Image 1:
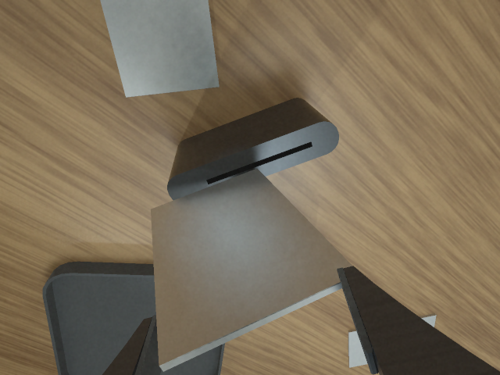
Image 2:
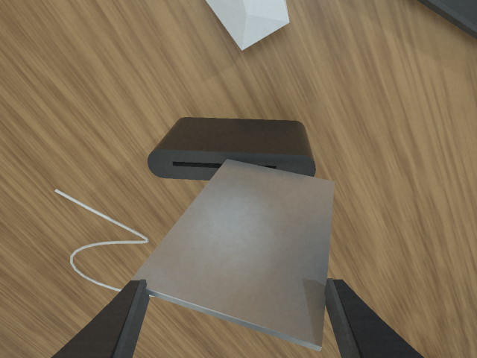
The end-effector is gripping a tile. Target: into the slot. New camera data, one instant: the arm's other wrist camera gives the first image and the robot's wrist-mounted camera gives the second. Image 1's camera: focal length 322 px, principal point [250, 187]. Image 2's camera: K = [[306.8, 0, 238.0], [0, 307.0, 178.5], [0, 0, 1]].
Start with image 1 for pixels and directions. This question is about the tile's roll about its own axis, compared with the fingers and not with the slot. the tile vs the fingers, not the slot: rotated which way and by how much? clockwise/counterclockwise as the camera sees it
clockwise, 4°
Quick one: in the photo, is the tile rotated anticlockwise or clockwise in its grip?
It's rotated clockwise in its grip.
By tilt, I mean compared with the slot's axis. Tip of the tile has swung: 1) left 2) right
1
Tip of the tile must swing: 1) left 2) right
2
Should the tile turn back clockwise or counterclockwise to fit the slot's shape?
counterclockwise
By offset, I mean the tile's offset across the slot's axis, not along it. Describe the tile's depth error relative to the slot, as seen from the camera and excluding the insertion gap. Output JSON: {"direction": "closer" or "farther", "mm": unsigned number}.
{"direction": "farther", "mm": 9}
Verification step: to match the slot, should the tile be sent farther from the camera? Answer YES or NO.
NO
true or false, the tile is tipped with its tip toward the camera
false
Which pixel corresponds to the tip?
[206, 190]
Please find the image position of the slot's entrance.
[259, 163]
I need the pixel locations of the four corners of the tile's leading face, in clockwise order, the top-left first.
[150, 209], [257, 168], [258, 172], [152, 213]
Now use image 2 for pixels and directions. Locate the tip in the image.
[278, 171]
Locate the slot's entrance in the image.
[223, 166]
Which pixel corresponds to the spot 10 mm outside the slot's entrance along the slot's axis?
[221, 174]
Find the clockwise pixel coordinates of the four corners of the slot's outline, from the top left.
[172, 161], [276, 166], [276, 170], [172, 166]
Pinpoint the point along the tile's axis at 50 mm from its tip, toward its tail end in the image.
[255, 225]
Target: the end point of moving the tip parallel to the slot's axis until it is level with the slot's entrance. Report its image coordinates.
[278, 166]
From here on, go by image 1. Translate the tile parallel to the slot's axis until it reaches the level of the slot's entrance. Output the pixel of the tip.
[206, 184]
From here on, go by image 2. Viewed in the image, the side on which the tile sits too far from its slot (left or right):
Right
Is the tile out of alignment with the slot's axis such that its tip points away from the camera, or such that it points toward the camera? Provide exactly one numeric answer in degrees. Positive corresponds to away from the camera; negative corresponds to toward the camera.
-1
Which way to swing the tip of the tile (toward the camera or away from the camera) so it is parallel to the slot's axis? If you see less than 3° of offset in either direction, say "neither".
neither
